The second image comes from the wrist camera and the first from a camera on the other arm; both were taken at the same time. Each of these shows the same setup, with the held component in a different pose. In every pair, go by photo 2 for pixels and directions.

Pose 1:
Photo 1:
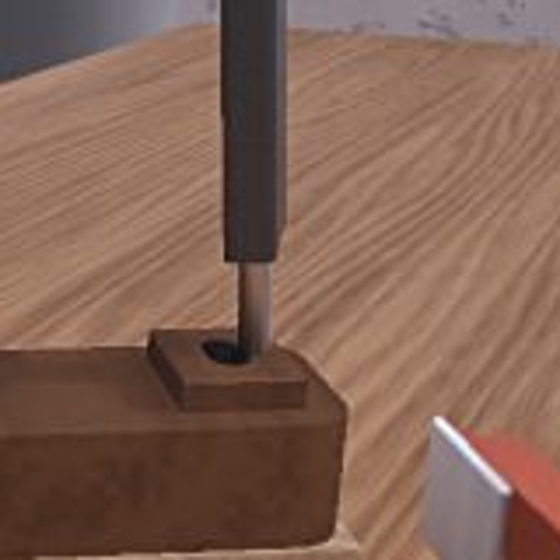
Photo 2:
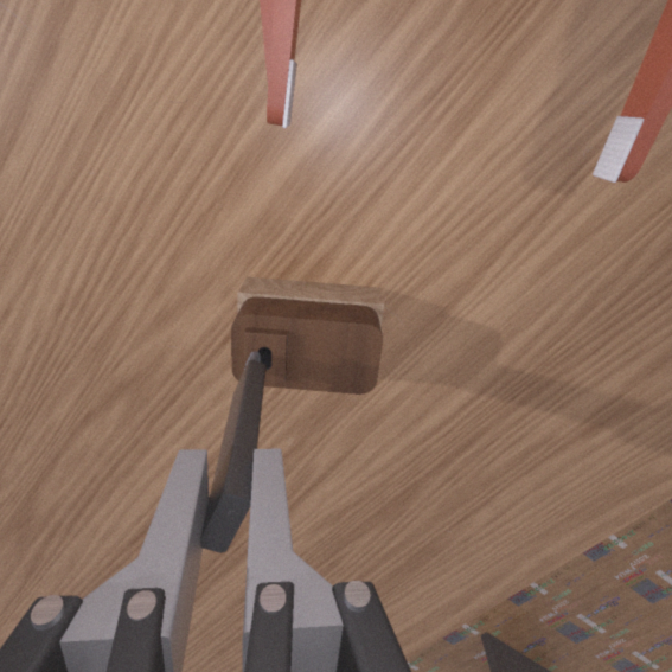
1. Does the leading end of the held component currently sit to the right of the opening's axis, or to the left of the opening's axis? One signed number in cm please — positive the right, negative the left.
-0.44
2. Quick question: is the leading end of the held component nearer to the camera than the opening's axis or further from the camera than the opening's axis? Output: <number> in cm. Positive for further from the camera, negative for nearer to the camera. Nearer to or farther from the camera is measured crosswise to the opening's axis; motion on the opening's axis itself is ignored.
0.22
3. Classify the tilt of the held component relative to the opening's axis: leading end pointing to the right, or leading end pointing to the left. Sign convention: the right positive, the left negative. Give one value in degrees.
-4.7
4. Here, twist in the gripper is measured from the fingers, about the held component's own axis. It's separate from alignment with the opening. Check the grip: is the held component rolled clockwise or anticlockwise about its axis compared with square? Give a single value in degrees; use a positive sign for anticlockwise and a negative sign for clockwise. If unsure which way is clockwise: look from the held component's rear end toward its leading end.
-21.8
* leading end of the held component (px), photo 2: (252, 361)
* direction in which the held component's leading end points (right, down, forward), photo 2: [-0.06, -0.33, 0.94]

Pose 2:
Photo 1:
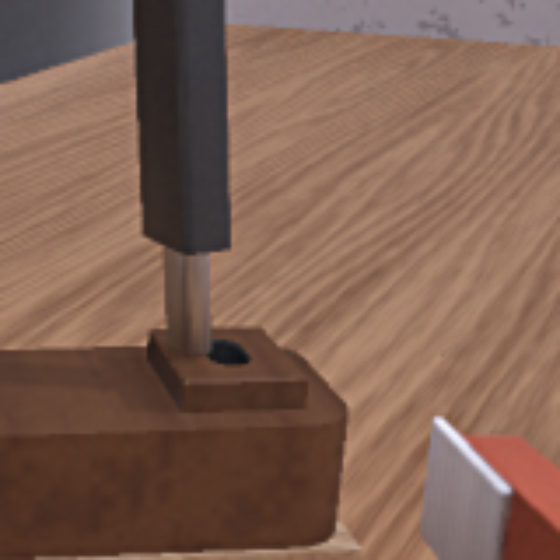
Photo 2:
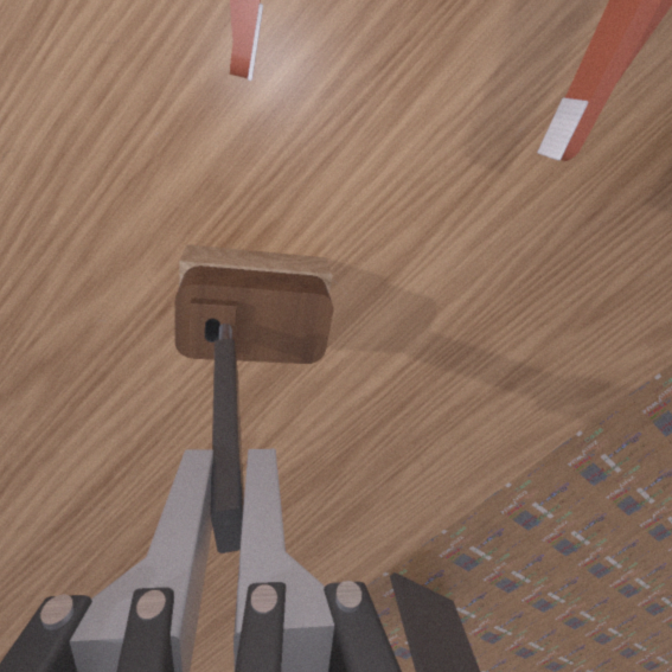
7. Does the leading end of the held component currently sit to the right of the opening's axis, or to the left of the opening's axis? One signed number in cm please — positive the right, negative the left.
0.54
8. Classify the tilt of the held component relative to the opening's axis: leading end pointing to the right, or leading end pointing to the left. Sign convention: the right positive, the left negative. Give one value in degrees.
-4.6
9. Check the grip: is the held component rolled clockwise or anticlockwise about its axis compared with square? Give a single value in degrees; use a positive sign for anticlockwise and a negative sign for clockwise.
3.8
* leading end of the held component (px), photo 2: (226, 332)
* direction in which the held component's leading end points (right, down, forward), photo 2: [-0.19, -0.52, 0.83]

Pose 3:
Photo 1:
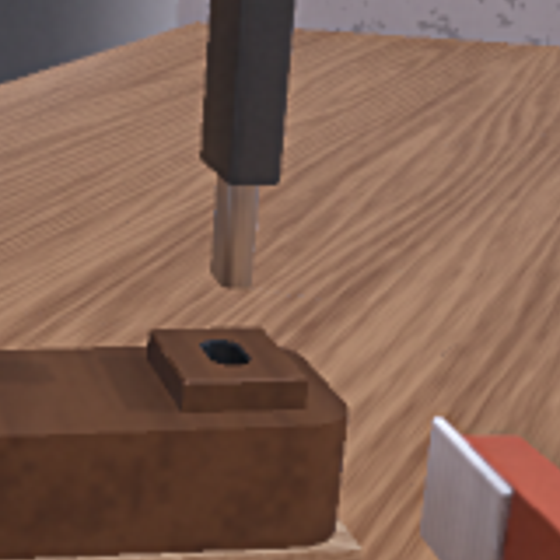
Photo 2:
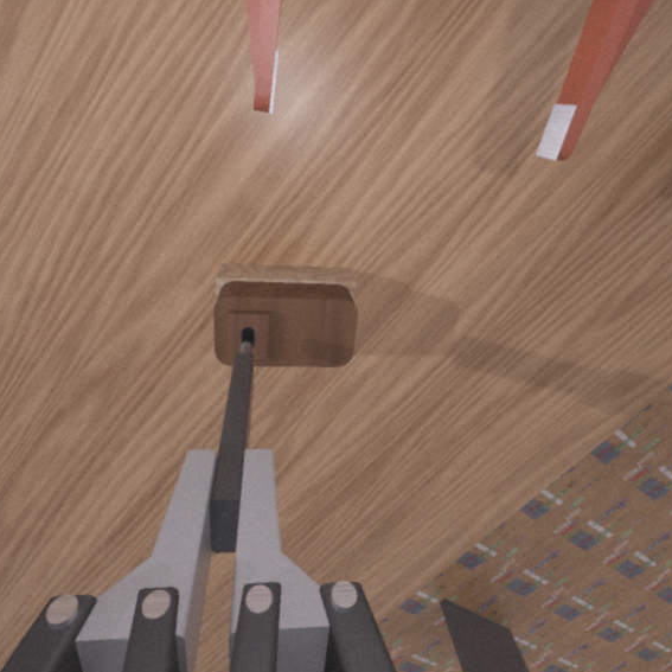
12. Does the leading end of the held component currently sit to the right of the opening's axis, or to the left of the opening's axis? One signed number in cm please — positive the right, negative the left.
0.00
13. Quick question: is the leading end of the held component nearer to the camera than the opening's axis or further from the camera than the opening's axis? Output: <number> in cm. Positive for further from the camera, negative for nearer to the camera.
0.00
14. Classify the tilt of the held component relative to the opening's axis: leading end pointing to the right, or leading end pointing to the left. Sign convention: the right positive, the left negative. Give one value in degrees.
0.0
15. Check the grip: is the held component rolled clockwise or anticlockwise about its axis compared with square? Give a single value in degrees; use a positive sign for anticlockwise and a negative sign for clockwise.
0.0
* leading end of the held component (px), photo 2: (246, 351)
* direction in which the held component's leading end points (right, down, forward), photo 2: [-0.09, -0.39, 0.92]
